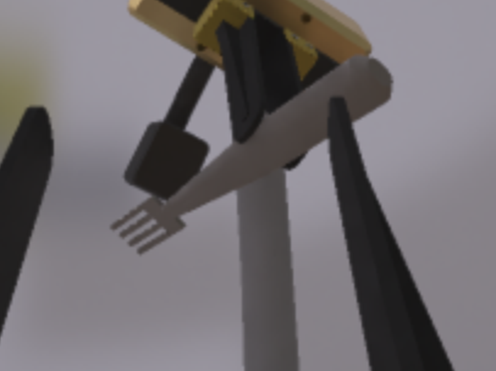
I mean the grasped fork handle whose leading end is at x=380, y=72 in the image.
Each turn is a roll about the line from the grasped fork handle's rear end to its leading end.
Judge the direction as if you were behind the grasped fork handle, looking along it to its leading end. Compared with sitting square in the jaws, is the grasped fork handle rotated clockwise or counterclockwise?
Counterclockwise
